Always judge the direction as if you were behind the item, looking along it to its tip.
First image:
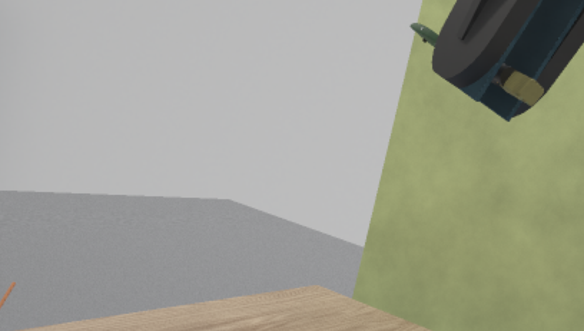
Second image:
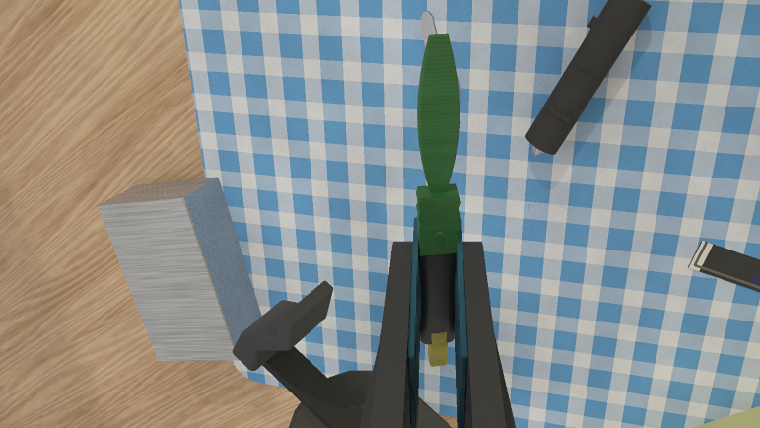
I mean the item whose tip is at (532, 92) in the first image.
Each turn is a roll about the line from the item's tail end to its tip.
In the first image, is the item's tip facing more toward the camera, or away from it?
Toward
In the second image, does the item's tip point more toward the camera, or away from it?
Away
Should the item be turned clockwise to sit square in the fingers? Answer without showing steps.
Yes
